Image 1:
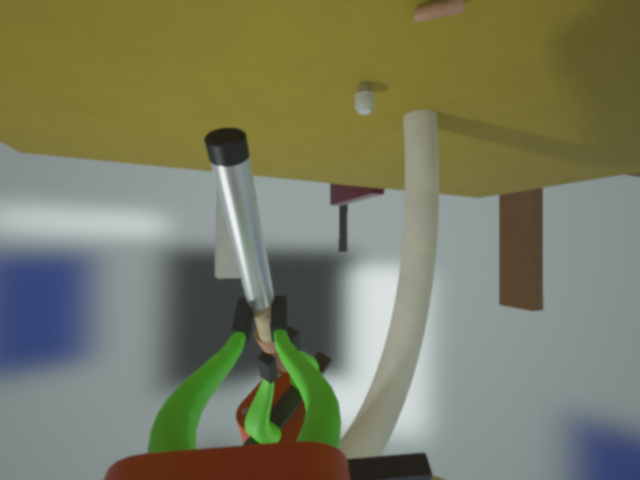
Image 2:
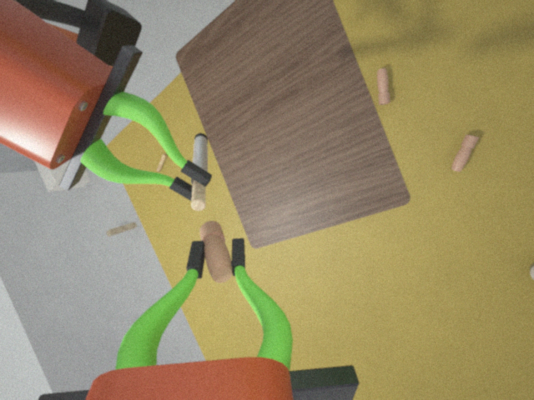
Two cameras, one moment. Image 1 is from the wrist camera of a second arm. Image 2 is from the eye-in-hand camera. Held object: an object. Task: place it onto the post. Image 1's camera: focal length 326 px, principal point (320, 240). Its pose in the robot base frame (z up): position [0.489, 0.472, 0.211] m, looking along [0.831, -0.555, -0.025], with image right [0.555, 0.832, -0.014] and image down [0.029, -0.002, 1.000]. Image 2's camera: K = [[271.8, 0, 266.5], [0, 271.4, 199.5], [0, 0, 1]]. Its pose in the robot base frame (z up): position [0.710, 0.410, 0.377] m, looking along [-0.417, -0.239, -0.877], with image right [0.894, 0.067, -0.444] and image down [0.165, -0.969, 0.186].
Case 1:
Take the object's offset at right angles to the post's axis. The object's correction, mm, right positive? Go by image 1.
0.9 mm

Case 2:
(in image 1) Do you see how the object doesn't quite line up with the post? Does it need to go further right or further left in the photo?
It needs to go further right.

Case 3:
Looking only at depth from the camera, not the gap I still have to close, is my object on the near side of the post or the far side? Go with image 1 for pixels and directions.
It's on the far side.

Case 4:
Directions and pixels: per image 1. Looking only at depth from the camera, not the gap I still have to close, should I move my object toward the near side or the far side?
Toward the near side.
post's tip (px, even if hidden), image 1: (268, 335)
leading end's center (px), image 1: (265, 331)
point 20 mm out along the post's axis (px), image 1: (273, 356)
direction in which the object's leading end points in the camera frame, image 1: [-0.22, -0.71, -0.68]
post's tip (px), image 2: (198, 206)
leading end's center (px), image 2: (210, 230)
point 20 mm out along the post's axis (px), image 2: (197, 228)
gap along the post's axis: 12.4 mm
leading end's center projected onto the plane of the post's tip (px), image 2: (210, 216)
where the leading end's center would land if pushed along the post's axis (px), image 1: (262, 317)

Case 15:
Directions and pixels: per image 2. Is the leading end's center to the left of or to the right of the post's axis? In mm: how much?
right, 7.2 mm

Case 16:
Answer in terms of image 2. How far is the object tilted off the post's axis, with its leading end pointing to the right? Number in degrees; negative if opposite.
-7

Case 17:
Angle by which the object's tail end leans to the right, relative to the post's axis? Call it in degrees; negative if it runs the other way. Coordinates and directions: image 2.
7
